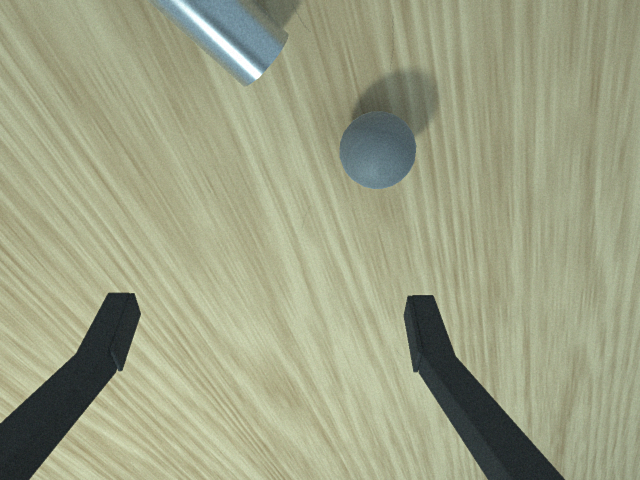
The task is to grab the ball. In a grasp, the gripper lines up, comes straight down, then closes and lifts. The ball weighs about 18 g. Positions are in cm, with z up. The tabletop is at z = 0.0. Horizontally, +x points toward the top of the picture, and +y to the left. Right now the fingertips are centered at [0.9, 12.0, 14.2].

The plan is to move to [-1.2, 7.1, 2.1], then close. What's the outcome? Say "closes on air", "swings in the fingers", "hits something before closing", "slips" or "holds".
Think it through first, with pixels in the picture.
Open fingertips: [308, 147] and [464, 150]
Their height above the table: 2.1 cm
Way in: clear.
The fingers overlap it by 1.7 cm from their tips.
Width at the pads: 3.7 cm
Once gripped, the pads press on it about 10° from head-on.
Weight: about 18 g
Center of mass: [377, 150], 0.2 cm horizontally from the middle of where it's gripped
The pads can hold that.
Answer: holds

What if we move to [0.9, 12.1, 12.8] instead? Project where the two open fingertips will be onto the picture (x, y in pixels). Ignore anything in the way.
[147, 269] and [396, 271]
